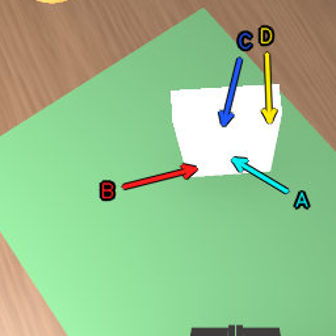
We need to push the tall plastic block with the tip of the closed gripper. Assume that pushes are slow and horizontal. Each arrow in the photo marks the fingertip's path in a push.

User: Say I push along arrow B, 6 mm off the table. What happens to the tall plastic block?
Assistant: It slides along with almost no turn.
